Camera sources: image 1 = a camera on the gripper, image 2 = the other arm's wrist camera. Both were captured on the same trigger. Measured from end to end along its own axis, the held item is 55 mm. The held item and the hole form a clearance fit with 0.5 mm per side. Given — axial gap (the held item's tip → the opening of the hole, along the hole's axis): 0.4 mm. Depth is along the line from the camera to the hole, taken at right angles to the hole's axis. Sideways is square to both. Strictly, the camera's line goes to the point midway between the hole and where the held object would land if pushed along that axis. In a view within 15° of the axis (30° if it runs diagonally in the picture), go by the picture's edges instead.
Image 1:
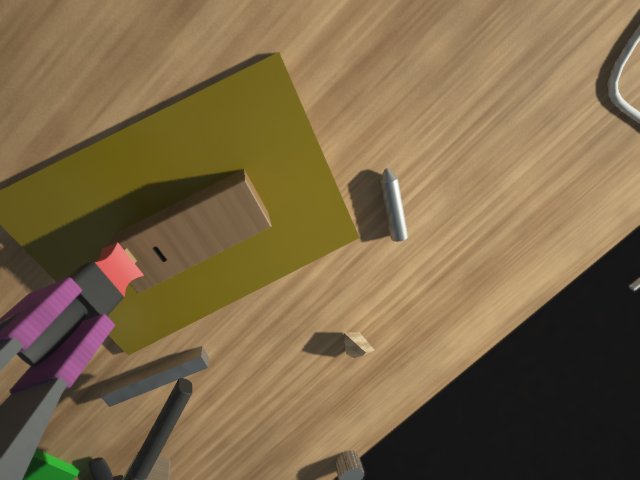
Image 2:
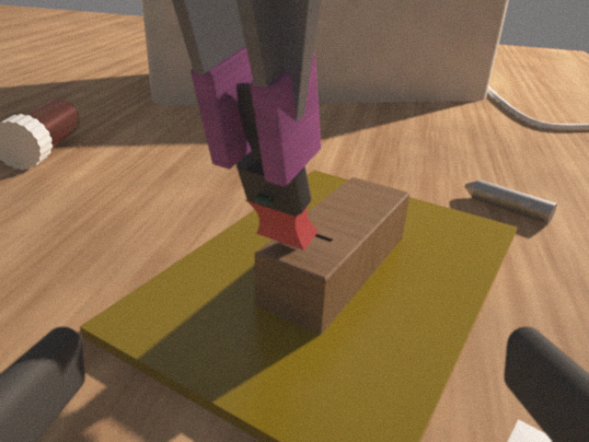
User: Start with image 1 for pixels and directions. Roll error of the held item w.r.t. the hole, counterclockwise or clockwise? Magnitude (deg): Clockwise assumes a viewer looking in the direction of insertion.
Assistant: 0°
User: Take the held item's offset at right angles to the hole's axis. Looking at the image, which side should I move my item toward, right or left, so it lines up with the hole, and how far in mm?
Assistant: Right, 9.9 mm
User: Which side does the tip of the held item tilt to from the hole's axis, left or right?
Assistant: right
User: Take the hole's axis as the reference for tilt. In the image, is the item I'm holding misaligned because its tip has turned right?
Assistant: Yes
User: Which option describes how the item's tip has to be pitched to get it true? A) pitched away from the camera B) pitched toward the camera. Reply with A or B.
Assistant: A
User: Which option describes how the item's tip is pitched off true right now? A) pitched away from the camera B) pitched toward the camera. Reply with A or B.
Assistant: B
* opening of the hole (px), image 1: [159, 254]
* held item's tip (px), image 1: [130, 254]
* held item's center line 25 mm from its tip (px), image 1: [91, 292]
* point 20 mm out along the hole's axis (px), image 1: [149, 277]
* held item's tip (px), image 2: [289, 243]
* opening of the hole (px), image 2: [321, 236]
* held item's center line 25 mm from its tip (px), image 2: [274, 183]
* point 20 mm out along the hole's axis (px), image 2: [325, 179]
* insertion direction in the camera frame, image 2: [-0.04, 0.87, 0.50]
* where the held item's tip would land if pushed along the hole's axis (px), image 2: [289, 245]
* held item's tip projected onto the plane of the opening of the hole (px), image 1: [131, 254]
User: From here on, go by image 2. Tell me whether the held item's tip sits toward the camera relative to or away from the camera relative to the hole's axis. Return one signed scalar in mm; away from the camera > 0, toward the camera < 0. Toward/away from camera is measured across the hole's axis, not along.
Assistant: -5.9
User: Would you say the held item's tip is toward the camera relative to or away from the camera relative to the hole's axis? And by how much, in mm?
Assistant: 5.9 mm toward
